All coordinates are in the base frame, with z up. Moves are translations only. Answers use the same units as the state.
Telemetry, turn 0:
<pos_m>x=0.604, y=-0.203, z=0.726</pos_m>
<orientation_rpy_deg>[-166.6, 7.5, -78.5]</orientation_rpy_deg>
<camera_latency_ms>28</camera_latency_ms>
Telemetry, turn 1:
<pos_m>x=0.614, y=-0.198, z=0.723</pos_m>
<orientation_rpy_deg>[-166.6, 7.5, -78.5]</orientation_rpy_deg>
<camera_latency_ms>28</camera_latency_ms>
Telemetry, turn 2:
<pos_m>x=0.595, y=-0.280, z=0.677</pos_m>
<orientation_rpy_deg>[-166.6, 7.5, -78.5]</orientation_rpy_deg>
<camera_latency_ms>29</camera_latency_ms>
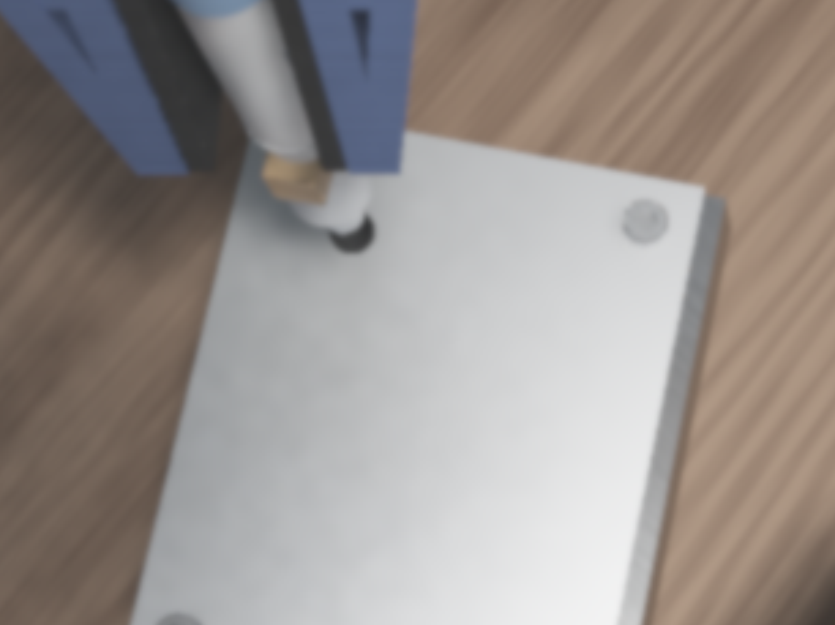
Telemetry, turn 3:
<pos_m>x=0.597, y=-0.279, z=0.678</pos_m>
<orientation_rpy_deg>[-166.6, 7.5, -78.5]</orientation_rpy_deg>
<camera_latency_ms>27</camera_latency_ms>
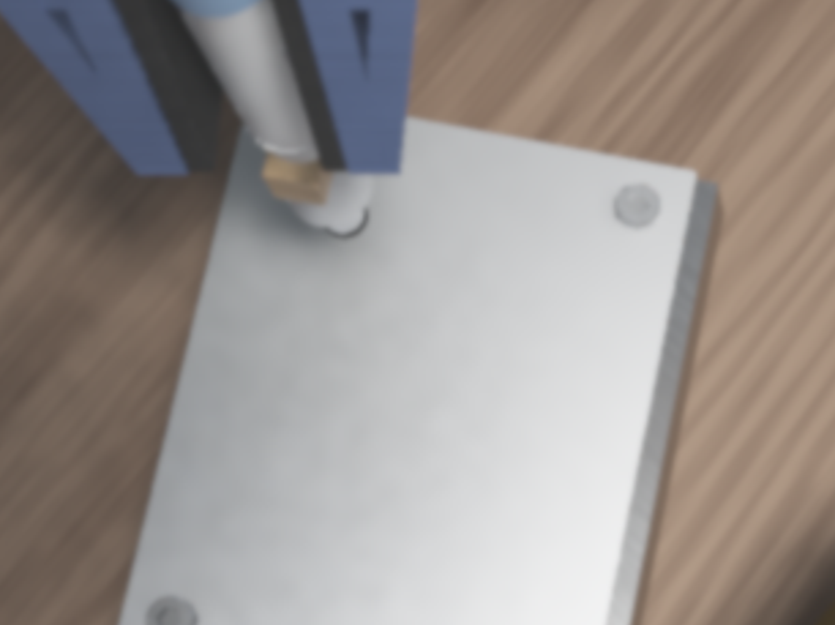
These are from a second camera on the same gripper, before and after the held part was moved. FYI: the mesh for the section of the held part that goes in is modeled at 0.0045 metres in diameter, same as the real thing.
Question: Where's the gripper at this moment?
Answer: x=0.597, y=-0.279, z=0.678
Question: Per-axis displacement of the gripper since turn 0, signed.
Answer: x=-0.007, y=-0.076, z=-0.048
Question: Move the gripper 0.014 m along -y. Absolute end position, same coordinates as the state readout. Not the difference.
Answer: x=0.597, y=-0.293, z=0.678
